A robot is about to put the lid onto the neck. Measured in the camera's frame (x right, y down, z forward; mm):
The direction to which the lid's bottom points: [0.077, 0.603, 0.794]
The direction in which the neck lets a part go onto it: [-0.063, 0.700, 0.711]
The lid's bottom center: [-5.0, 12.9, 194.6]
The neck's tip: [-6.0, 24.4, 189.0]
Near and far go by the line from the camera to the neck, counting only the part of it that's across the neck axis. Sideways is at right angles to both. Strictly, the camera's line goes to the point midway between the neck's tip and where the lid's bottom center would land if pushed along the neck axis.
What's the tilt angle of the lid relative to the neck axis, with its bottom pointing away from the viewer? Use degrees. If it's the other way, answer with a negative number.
7.6

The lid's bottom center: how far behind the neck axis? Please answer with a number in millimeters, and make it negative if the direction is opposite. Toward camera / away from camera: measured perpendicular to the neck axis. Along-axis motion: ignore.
12.2

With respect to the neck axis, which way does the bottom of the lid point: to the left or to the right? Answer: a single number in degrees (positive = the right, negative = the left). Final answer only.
7.7
